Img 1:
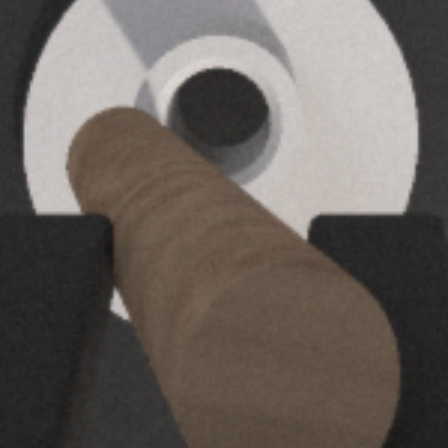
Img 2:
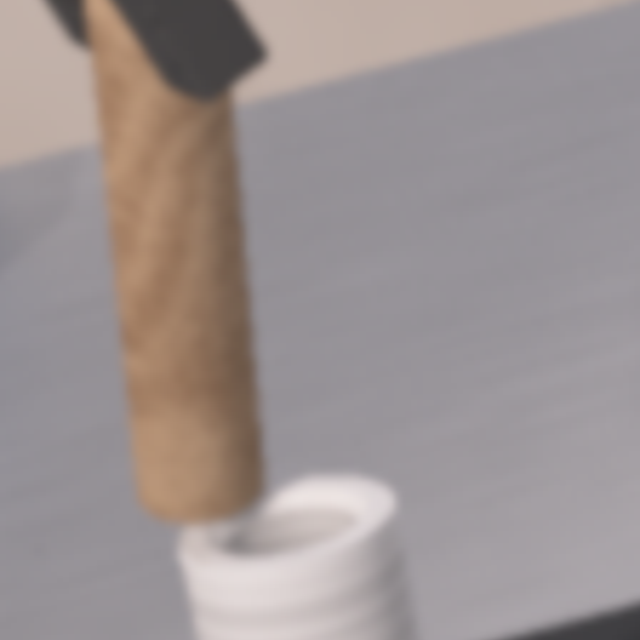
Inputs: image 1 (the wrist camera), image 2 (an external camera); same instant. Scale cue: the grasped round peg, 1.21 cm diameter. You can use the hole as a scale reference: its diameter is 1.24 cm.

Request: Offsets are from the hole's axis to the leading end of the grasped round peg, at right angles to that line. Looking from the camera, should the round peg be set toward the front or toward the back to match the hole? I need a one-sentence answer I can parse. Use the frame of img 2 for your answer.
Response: It should be set toward the front.
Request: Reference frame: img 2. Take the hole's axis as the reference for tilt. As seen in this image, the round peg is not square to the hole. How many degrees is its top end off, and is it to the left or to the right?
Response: 5 degrees, to the right
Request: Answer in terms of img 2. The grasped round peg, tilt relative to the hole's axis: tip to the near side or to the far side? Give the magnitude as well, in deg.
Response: far side, 13°
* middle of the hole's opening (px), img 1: [217, 123]
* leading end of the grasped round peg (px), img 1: [120, 161]
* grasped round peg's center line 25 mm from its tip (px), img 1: [153, 204]
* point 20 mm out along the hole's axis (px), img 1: [209, 153]
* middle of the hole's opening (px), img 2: [287, 521]
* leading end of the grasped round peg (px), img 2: [201, 486]
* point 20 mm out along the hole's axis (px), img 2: [247, 316]
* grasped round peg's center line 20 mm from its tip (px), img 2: [184, 302]
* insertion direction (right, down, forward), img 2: [0.16, 0.97, 0.20]
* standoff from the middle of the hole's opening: 1.6 mm
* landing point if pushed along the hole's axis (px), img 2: [204, 502]
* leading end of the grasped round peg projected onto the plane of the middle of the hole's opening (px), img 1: [122, 158]
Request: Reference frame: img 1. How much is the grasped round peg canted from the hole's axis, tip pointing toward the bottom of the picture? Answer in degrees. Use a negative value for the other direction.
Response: 1
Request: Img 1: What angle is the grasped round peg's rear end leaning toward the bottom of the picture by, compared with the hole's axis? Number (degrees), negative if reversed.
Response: -1
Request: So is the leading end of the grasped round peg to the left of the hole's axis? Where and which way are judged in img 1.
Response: yes
